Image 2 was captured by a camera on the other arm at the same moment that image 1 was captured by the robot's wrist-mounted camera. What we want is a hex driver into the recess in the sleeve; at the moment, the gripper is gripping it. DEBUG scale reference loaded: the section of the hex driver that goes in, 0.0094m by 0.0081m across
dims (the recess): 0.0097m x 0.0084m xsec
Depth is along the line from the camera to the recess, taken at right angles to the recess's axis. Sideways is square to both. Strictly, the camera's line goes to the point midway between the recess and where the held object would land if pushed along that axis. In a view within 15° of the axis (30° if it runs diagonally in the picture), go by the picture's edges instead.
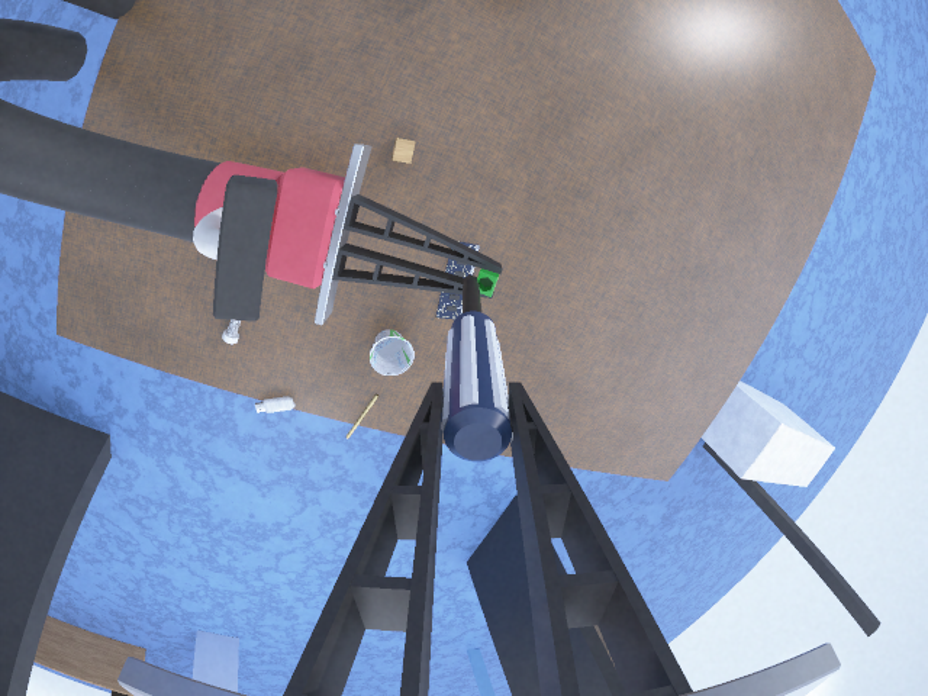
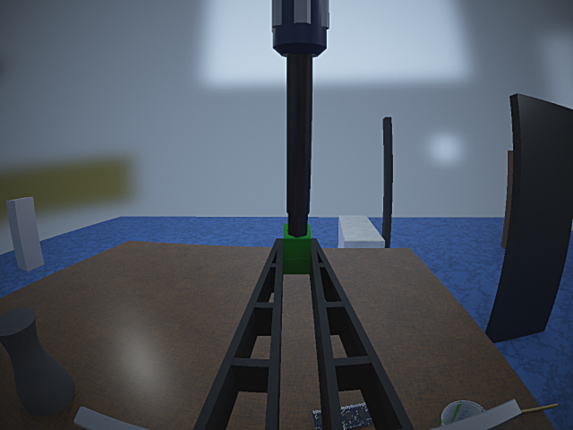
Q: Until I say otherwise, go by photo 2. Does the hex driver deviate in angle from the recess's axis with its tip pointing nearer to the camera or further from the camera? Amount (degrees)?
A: Nearer, 9.5°
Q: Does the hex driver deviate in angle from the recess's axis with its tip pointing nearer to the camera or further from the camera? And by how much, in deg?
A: Nearer, 9.5°
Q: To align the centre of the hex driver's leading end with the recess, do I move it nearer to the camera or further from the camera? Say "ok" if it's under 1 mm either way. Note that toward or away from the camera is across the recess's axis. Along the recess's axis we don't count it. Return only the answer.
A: Further
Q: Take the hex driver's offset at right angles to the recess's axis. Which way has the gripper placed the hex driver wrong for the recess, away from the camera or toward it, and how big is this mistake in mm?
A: Toward the camera, 8.6 mm.
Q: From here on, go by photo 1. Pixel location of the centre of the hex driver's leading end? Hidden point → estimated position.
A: (470, 281)
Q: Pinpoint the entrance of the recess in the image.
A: (485, 284)
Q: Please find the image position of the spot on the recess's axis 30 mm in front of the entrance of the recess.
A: (479, 298)
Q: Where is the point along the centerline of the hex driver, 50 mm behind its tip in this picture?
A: (472, 312)
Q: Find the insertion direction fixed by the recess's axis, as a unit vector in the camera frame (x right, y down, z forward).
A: [0.16, -0.38, 0.91]
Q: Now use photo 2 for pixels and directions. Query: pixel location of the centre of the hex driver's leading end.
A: (297, 233)
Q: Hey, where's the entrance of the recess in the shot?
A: (296, 230)
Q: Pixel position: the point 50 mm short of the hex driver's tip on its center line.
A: (299, 111)
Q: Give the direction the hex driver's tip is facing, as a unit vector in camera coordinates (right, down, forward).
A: [0.00, 0.91, 0.42]
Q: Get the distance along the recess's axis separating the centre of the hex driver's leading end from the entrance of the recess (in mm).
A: 5.1 mm
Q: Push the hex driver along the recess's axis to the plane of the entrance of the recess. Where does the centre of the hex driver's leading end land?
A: (297, 242)
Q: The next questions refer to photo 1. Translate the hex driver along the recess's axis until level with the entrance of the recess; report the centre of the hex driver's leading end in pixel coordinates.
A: (471, 279)
